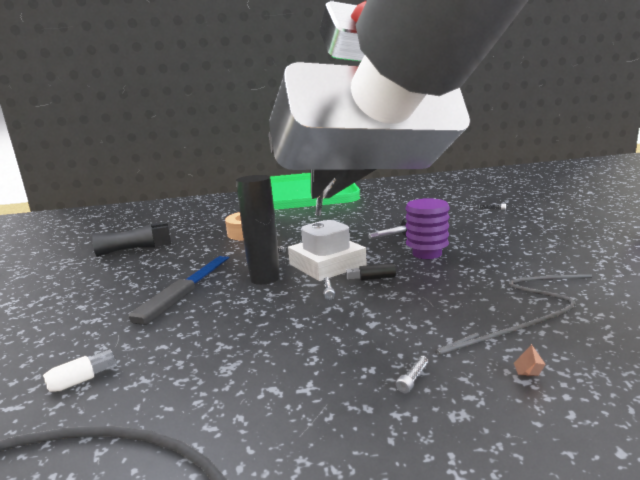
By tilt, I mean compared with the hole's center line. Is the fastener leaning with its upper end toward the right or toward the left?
Its upper end is leaning toward the right.
